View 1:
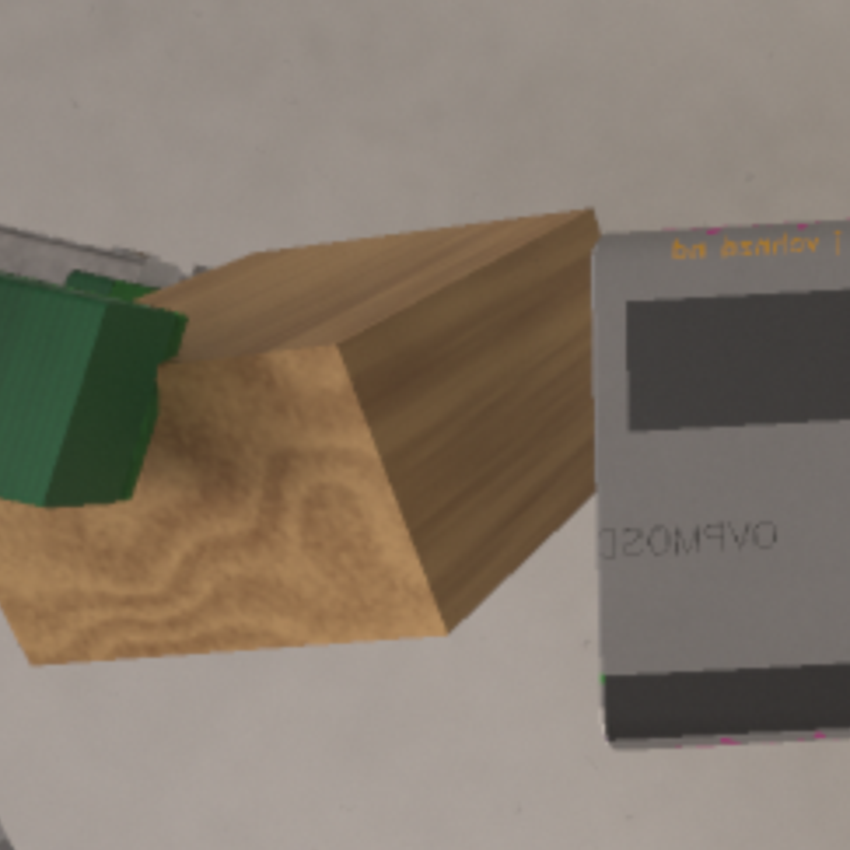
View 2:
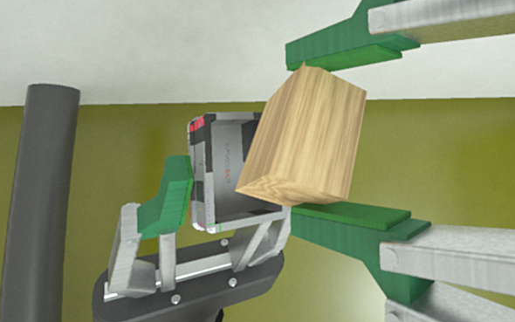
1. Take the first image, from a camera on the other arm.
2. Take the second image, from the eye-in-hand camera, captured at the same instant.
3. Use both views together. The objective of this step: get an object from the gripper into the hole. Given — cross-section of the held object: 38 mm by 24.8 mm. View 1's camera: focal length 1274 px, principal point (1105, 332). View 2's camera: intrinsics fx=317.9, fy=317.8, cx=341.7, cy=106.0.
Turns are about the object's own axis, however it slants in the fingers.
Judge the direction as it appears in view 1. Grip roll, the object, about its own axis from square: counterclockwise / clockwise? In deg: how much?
Counterclockwise, 24 degrees
